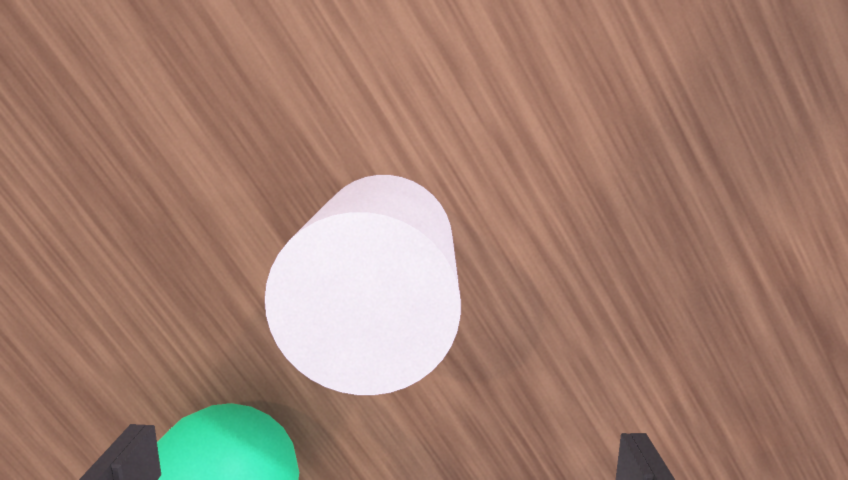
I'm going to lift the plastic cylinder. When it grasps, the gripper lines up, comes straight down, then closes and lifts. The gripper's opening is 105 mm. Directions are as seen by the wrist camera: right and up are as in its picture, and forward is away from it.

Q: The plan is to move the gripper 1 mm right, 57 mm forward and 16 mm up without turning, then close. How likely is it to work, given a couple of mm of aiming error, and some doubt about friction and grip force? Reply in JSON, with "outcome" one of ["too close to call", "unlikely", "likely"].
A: {"outcome": "unlikely"}

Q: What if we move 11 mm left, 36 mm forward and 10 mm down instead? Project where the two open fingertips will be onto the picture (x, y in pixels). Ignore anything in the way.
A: [180, 436] and [534, 442]

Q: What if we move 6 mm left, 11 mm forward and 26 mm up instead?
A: [156, 329] and [575, 335]
